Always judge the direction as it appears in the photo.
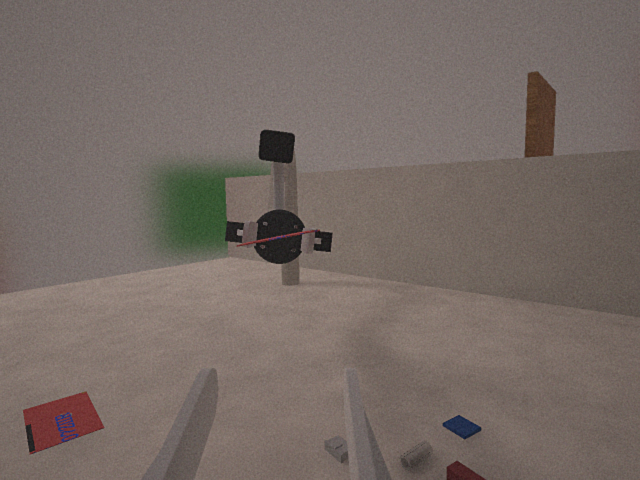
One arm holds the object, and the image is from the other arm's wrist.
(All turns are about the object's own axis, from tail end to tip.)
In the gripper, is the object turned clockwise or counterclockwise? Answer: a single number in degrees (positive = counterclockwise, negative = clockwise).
17
